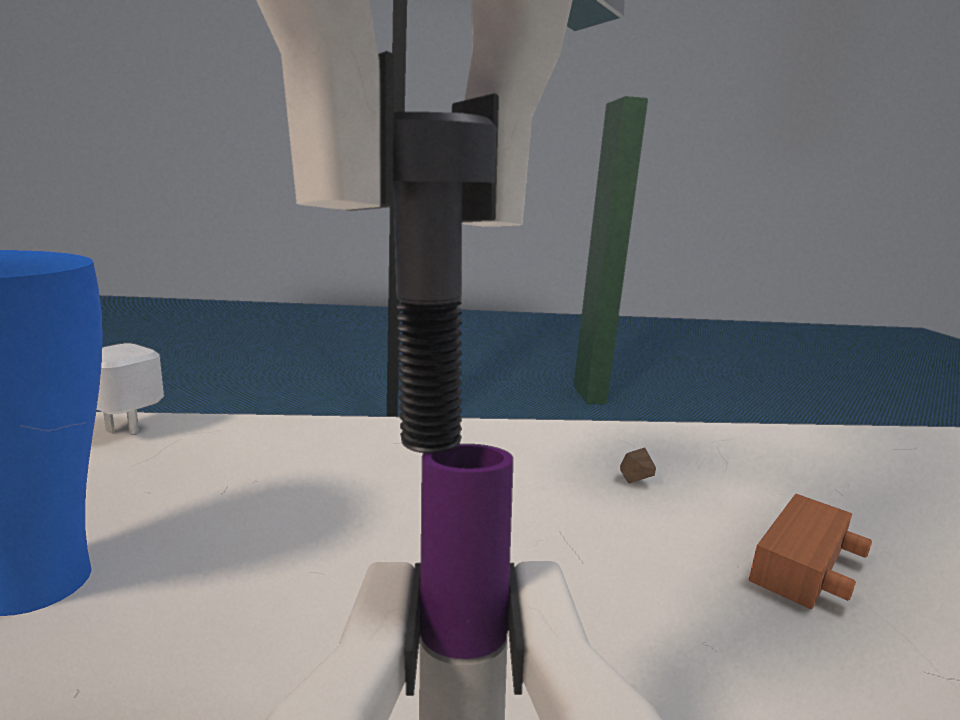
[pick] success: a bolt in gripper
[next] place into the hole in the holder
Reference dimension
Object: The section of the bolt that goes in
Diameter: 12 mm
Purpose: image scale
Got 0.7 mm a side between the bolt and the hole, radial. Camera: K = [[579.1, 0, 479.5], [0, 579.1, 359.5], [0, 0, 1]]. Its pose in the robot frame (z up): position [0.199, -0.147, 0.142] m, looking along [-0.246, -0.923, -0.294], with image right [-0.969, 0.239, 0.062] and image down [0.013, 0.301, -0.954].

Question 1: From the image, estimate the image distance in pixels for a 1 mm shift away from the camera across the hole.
1.7

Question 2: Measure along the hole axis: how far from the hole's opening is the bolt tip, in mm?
1.0 mm

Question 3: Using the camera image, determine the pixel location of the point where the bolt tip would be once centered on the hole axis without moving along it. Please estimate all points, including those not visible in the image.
[467, 451]

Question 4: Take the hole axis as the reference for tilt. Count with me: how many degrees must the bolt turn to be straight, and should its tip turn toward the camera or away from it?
9 degrees, toward the camera.

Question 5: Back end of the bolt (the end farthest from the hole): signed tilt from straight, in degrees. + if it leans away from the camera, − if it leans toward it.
-9°

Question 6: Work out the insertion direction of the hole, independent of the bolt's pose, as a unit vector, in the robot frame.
[0.00, 0.16, -0.99]

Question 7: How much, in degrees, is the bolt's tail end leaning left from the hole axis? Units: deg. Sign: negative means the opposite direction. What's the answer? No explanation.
1

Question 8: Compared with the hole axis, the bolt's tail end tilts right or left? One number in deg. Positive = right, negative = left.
-1

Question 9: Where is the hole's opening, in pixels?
[467, 456]

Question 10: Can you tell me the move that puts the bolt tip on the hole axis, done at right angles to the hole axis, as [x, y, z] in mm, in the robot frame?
[-5.5, 7.6, 1.2]

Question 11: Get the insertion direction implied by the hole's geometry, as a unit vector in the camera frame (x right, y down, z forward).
[-0.02, 0.99, 0.15]

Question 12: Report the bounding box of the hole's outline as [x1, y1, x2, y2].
[431, 446, 503, 468]

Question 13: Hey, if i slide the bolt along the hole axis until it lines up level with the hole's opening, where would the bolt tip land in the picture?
[431, 445]

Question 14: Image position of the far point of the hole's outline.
[466, 446]

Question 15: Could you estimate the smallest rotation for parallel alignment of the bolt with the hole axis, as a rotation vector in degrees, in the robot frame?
[8, -3, 0]

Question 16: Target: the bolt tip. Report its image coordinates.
[431, 441]

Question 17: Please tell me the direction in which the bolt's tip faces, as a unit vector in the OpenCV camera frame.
[-0.01, 0.96, 0.29]

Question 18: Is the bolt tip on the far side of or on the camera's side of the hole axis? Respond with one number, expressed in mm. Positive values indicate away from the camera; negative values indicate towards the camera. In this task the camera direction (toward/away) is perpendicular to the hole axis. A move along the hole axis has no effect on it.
6.5

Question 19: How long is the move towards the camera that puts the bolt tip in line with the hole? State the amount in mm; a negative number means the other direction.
6.5

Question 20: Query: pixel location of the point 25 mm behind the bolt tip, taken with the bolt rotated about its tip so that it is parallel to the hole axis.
[432, 311]

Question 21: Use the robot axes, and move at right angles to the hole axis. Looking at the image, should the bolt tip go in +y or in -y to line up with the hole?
+y

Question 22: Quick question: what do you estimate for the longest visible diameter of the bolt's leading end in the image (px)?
60 px

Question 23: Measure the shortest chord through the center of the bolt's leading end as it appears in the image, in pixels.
25 px

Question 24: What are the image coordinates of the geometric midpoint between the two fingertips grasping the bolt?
[424, 215]

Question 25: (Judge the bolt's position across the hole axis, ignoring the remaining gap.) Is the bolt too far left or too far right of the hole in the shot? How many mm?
Left, 6.9 mm

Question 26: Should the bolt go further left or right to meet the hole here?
right

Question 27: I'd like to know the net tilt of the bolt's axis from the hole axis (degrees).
9°
